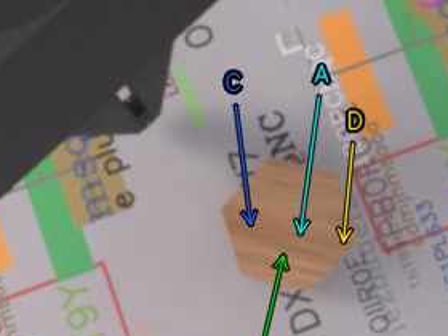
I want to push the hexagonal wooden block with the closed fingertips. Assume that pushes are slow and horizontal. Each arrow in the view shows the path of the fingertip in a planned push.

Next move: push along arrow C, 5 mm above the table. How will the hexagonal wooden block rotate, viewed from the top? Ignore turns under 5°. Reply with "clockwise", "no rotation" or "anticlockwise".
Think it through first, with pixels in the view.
The push goes from (235, 105) to (250, 224).
In the view, it goes mostly down.
The center of mass is at (289, 225).
The push's line passes left of the center of mass.
Pushing down, left of the center of mass, turns it counterclockwise.
Answer: anticlockwise
